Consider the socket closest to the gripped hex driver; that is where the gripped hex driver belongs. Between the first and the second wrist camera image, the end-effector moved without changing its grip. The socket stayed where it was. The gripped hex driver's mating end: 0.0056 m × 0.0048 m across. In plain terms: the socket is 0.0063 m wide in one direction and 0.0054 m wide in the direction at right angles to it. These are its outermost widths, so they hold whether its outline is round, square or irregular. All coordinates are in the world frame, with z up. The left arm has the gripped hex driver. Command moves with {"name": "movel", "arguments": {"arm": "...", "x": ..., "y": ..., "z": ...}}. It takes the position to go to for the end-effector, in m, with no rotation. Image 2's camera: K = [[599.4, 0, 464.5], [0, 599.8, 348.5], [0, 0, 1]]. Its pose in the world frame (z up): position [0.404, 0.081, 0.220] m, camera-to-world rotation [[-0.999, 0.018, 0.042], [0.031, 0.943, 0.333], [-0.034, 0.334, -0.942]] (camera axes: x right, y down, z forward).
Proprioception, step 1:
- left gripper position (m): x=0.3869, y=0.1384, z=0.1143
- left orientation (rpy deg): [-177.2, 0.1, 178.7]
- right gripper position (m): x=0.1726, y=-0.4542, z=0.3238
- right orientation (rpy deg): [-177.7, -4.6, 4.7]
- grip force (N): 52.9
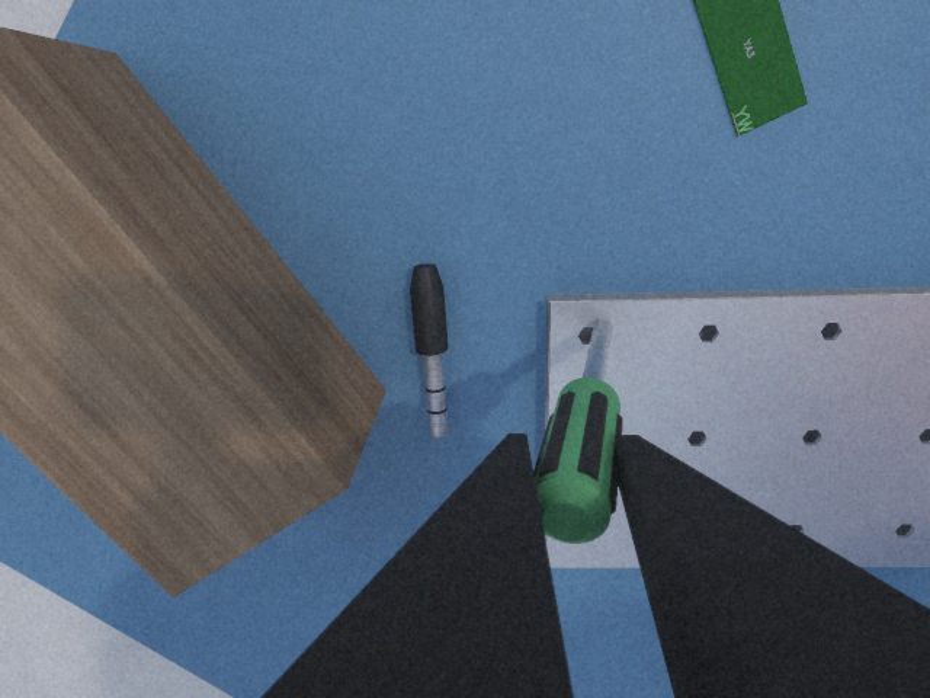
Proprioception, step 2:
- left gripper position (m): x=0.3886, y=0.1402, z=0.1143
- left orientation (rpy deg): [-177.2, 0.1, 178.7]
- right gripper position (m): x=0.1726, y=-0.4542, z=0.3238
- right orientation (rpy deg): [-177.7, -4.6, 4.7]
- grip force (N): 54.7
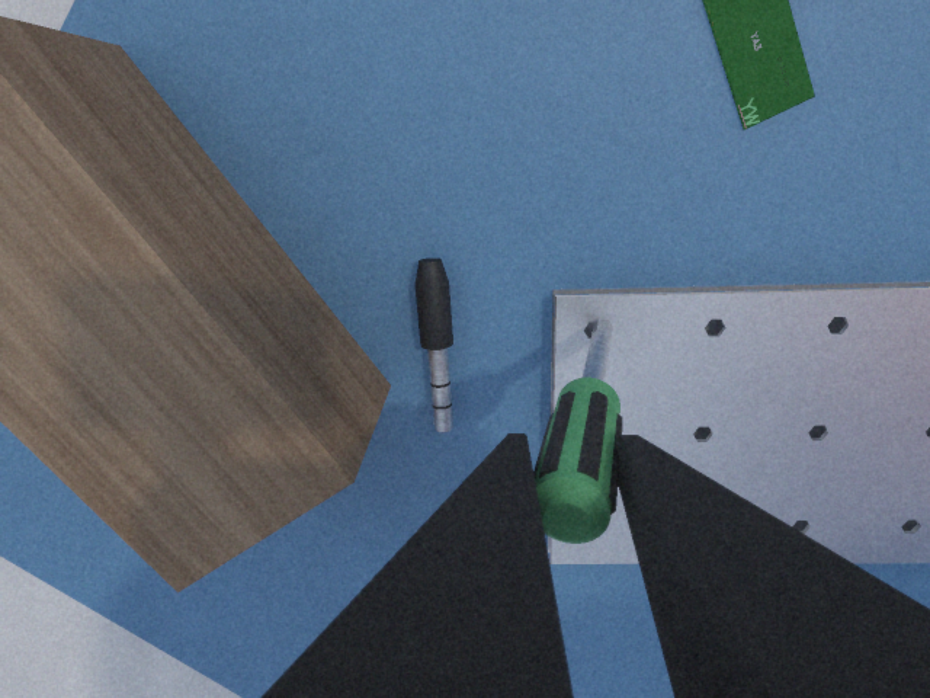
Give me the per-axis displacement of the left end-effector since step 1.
x=0.0017, y=0.0018, z=0.0000

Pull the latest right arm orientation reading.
[-177.7, -4.6, 4.7]
